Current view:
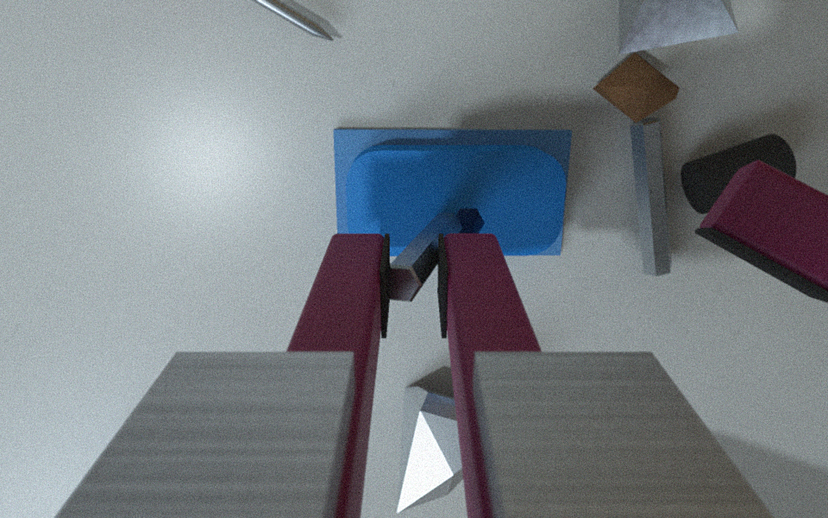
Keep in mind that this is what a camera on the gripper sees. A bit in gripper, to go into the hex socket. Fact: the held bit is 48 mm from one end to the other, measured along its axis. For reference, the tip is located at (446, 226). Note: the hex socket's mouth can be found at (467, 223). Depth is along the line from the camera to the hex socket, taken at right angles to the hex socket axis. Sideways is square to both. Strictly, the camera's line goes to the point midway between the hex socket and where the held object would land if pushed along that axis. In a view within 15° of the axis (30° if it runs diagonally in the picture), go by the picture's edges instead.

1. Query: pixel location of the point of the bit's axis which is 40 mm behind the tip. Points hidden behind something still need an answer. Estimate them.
(409, 272)
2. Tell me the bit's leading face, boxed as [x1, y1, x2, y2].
[434, 214, 459, 237]
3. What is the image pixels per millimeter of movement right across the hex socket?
3.6
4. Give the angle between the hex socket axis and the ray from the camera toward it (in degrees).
17 deg
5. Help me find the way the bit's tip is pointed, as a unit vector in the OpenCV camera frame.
[0.25, -0.30, 0.92]
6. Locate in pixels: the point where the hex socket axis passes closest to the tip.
(468, 224)
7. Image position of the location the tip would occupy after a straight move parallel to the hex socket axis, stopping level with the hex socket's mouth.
(446, 224)
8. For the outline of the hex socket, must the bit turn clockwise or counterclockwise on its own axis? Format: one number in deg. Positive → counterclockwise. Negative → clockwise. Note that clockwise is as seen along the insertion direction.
0
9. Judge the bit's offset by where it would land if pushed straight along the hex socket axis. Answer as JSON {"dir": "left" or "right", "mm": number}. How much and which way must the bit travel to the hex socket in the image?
{"dir": "right", "mm": 5.8}
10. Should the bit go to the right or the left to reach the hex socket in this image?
The right
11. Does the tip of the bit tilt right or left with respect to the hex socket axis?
Right
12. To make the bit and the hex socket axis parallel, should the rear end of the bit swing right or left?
Right
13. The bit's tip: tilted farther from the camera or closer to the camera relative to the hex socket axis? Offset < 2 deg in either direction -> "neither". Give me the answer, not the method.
Farther
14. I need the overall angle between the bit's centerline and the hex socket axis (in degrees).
16 deg
